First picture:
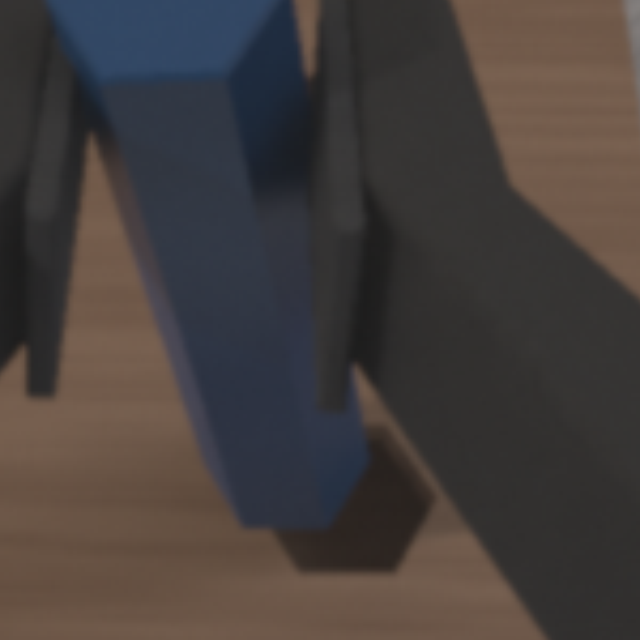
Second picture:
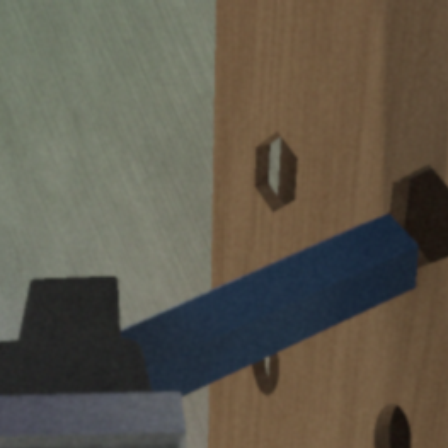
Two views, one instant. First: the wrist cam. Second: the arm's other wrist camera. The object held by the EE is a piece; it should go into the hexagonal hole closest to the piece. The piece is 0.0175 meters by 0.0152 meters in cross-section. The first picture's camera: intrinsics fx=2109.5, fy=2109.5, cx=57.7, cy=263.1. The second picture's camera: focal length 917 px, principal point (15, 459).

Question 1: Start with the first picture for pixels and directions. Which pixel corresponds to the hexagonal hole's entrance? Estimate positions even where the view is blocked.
(343, 497)
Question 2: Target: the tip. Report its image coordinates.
(286, 463)
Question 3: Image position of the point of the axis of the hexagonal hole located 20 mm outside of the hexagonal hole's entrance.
(360, 414)
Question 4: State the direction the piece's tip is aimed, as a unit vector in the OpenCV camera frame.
[0.19, 0.46, 0.87]
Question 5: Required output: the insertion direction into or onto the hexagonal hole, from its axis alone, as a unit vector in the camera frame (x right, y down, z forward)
[0.03, 0.51, 0.86]
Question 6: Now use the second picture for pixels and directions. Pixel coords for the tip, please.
(389, 254)
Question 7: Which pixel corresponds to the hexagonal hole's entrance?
(421, 218)
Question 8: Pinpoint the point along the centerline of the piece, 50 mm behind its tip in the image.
(173, 352)
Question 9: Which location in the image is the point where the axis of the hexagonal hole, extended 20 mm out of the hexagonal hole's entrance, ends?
(335, 237)
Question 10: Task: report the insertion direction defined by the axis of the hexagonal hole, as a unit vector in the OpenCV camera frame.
[0.93, -0.26, 0.27]
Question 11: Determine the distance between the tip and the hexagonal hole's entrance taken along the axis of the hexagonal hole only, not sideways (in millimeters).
6 mm
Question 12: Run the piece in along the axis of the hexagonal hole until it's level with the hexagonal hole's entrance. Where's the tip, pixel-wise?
(412, 249)
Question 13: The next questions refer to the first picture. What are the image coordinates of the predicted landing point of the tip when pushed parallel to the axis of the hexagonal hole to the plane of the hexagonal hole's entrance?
(283, 485)
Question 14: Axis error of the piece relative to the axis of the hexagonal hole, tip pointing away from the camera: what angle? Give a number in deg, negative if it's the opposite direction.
+5
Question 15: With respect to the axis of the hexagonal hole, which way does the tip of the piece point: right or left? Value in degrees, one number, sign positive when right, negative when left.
+8
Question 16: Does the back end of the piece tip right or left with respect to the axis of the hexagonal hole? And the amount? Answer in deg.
left, 8 degrees
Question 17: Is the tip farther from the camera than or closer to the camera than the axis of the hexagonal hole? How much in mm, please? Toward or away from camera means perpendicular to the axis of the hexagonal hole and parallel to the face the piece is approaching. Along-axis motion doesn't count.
0 mm
